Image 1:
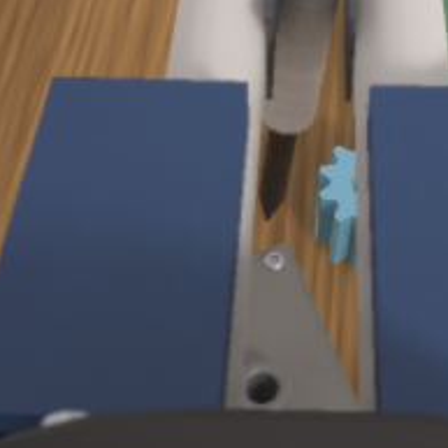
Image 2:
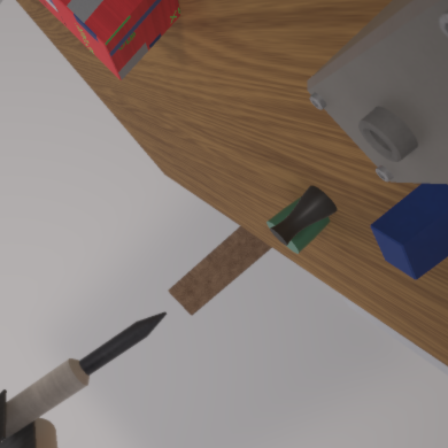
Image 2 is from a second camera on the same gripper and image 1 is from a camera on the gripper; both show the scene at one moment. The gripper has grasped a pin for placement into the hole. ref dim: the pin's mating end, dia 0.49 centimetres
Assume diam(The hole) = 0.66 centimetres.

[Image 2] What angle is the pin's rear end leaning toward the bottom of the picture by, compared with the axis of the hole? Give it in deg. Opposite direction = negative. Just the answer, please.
-6
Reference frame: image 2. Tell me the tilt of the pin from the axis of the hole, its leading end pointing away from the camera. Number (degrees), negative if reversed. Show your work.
If it were straight, the pin would be seen about 100° from end-on
It's seen about 97° from end-on
Its rear end leans 100 - 97 = 3° nearer to the camera, so its leading end points further from the camera
=> 3
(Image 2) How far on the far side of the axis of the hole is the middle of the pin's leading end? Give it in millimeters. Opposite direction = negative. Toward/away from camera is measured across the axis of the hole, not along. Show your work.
Image 2: leading end at (166, 312), hole at (377, 142)
Image 1: leading end at (267, 219), hole at (262, 385)
Let g be the gap along the axis, d the offset away from image 2's camera, and s the offset downward in image 2
s ≈ -1.2 mm
In image 2 it looks 53.3 mm out along the axis: 0.98 g + 0.22 d = 53.3
In image 1 it looks 26.3 mm out along the axis: 0.48 g + 0.78 d - 0.42 s = 26.3
Solving: g = 54.5 mm, d = -0.5 mm
=> -0.5
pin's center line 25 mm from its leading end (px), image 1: (284, 124)
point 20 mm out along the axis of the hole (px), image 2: (291, 214)
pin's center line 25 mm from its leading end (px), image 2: (87, 366)
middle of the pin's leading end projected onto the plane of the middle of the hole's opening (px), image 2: (373, 138)
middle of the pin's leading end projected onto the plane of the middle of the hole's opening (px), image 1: (267, 384)
